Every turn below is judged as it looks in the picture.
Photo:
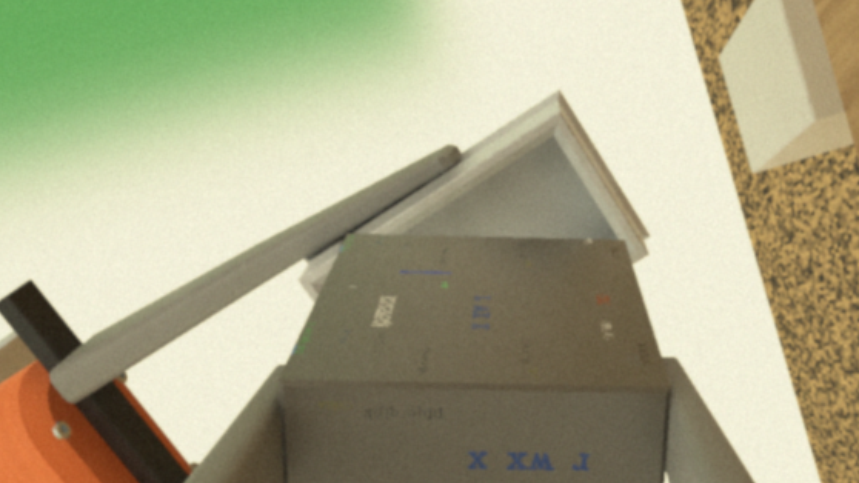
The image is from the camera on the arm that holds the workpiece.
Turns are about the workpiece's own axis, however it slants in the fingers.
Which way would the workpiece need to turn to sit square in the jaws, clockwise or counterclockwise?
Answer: counterclockwise
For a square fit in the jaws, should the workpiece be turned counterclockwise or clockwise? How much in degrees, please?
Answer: counterclockwise, 2.5°
